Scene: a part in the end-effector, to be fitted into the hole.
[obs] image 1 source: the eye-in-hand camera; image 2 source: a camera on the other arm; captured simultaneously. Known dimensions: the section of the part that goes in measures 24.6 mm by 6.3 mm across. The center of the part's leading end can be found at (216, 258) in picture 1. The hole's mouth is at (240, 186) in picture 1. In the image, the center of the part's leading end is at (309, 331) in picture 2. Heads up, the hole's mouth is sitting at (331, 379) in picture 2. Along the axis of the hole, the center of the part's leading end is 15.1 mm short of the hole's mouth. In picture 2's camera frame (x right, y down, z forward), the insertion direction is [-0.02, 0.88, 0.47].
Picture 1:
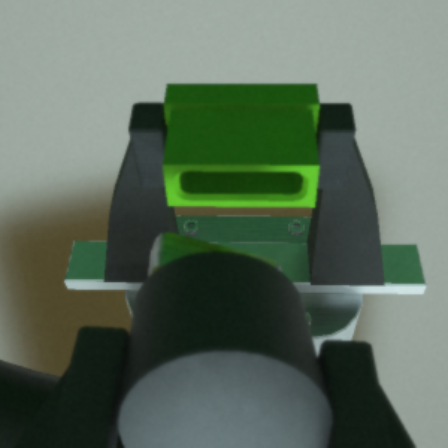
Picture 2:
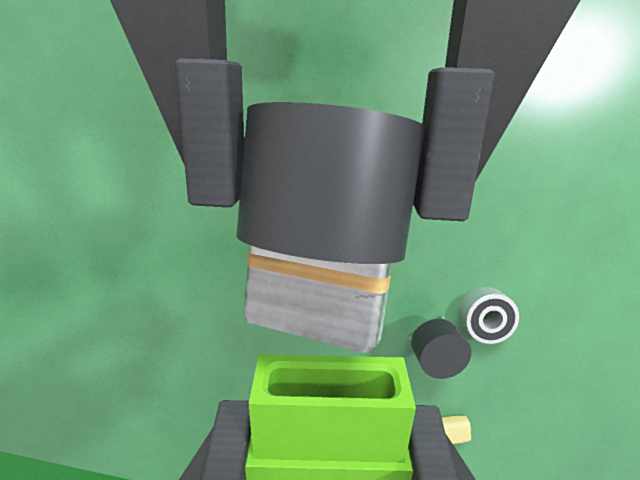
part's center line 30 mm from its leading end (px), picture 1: (224, 389)
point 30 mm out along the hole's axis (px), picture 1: (239, 325)
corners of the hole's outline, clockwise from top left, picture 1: (177, 174), (304, 175), (302, 198), (180, 197)
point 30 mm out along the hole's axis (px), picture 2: (338, 249)
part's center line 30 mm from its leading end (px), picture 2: (330, 158)
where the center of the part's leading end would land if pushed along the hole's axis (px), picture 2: (308, 391)
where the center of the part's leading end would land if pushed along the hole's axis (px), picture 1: (219, 196)
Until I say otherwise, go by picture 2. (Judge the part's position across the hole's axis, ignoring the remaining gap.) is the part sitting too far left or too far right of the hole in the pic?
too far left
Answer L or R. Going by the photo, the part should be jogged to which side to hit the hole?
R
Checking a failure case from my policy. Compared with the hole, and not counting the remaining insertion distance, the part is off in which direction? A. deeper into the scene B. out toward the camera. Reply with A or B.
B
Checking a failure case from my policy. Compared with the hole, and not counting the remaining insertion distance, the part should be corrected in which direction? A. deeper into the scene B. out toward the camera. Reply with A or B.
A
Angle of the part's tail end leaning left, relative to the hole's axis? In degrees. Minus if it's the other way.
-5
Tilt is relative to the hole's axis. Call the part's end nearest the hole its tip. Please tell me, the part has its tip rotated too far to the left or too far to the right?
Too far to the left.
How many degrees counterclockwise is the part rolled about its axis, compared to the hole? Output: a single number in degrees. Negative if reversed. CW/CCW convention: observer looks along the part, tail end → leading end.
-21
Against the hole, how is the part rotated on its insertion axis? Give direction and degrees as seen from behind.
Clockwise 21°
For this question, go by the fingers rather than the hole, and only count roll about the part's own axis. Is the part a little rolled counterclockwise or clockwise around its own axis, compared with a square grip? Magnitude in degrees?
clockwise, 15°
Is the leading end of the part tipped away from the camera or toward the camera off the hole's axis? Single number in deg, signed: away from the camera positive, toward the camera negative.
-19
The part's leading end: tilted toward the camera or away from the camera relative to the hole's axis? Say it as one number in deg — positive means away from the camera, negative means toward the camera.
-19
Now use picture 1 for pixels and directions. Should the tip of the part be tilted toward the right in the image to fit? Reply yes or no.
yes
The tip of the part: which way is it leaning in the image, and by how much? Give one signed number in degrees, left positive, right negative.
4°
